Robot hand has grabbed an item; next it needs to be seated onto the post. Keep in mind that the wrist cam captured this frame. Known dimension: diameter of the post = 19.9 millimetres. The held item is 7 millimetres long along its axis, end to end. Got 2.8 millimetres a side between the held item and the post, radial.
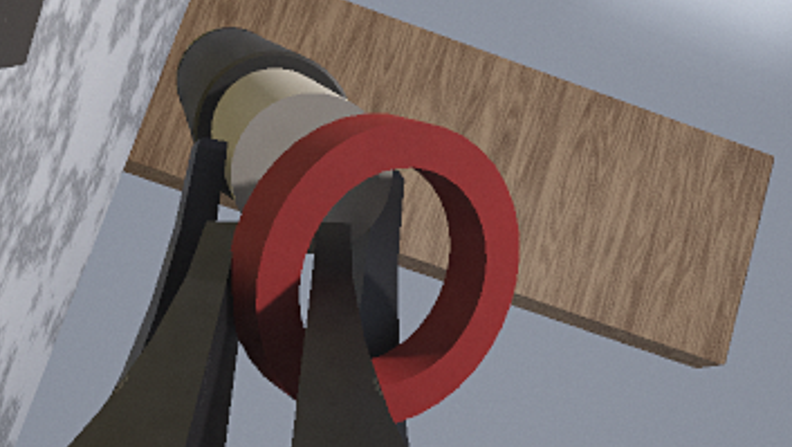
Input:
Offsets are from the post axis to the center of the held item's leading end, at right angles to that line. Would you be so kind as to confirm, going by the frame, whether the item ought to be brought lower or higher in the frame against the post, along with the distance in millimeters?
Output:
Higher, 9.7 mm
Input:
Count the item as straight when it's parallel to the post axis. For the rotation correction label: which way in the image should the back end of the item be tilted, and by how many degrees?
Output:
Left, 20.5°
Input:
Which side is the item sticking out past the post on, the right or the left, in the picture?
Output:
right
